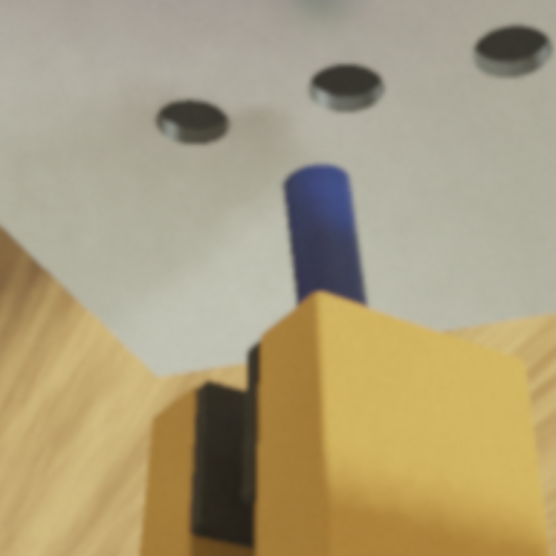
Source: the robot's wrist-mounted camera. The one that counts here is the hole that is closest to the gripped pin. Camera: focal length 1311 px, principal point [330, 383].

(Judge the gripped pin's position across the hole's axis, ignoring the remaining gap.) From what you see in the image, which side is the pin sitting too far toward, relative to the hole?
The left
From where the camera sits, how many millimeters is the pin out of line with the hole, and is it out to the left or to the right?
3.1 mm, to the left
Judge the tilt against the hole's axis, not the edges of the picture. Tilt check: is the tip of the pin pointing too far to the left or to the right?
left
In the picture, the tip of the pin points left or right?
left
